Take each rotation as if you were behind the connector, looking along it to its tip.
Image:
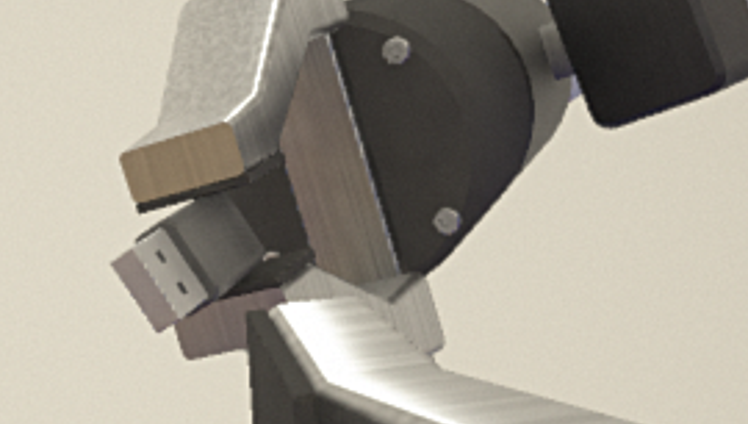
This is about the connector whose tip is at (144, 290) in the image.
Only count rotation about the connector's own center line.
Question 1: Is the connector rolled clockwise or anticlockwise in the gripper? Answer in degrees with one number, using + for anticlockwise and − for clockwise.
-17
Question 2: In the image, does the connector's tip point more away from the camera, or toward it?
Toward
